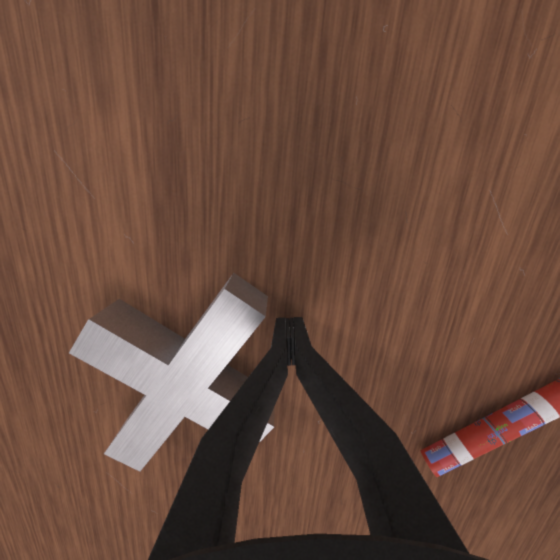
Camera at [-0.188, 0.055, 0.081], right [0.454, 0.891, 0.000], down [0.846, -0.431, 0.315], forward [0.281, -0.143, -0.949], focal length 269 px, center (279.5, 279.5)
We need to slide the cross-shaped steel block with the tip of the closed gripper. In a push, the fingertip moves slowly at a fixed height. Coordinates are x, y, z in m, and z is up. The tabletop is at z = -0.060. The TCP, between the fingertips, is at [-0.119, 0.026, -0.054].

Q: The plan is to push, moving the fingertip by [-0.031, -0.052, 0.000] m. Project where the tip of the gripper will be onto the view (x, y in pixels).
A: [181, 323]

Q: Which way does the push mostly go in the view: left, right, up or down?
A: left

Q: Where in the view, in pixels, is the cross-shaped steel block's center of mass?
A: [185, 375]

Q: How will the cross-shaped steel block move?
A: It slides, and turns counterclockwise by about 35° (seen from above).
